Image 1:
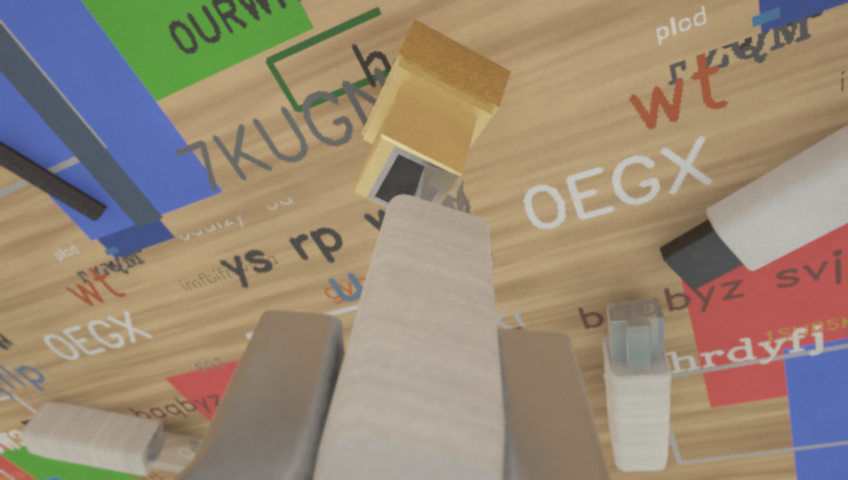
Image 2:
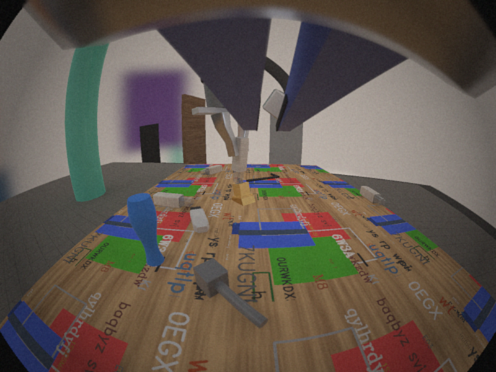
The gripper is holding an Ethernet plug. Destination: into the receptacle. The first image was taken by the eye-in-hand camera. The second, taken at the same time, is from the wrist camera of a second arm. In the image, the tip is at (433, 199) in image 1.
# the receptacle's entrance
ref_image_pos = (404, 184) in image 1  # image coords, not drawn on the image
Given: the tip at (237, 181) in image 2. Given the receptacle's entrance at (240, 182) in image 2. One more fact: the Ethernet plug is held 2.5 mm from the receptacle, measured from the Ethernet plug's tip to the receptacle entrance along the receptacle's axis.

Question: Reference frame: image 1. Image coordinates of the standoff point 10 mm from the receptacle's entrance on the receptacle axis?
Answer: (389, 226)

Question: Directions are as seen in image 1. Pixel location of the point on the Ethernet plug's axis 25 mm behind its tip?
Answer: (424, 284)

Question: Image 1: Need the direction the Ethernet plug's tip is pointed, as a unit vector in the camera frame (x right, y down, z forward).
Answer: [0.06, -0.50, 0.86]

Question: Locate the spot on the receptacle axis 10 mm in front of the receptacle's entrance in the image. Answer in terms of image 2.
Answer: (239, 175)

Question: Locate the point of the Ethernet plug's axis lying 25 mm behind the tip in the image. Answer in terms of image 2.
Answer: (239, 162)

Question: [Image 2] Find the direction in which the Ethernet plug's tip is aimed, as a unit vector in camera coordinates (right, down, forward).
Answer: [-0.09, 0.92, 0.39]

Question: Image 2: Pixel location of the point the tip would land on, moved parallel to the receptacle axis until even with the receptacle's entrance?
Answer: (238, 183)

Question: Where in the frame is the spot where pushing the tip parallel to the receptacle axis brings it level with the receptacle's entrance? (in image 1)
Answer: (436, 189)

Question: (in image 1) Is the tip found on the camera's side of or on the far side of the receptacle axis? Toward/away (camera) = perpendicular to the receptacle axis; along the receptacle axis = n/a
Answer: camera's side

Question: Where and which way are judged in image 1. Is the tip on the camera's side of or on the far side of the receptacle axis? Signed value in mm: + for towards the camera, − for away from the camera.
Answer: 1.3

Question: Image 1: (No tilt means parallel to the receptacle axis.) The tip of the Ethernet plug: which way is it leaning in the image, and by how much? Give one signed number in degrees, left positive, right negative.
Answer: 4°

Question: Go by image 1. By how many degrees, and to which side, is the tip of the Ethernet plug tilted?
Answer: 4° to the left

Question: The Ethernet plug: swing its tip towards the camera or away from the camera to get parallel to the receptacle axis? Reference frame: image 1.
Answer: towards

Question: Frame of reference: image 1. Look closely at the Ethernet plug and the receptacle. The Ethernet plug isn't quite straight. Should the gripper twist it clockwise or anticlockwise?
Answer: clockwise

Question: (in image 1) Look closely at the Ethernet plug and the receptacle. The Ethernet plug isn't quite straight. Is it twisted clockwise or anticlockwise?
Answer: anticlockwise

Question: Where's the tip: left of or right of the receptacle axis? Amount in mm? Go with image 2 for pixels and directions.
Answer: 2.9 mm left
